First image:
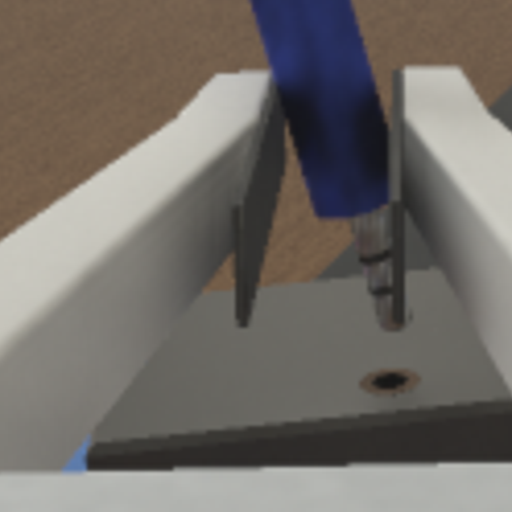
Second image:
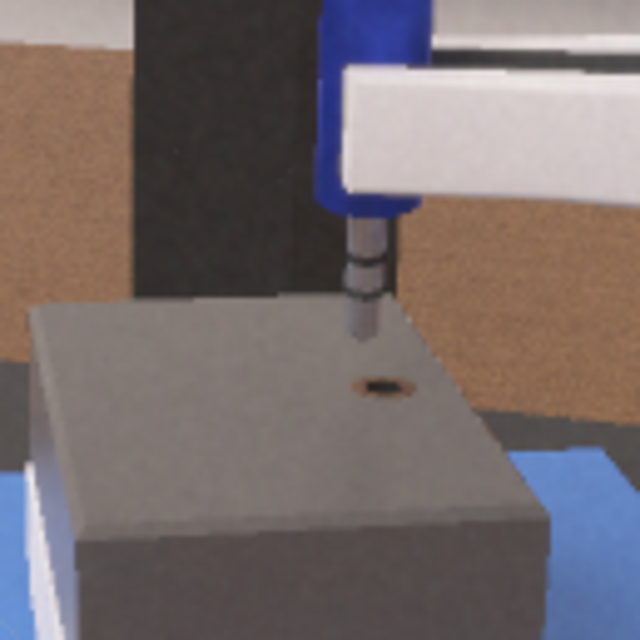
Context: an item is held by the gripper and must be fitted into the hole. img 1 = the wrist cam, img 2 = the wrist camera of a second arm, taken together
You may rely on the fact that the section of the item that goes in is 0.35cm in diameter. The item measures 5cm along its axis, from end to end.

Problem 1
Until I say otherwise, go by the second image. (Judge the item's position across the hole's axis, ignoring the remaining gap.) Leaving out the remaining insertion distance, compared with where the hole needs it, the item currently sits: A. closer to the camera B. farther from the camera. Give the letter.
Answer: B

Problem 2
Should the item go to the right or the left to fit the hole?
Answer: It should go to the right.

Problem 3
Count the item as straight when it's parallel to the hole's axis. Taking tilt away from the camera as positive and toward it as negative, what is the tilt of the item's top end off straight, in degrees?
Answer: -11°
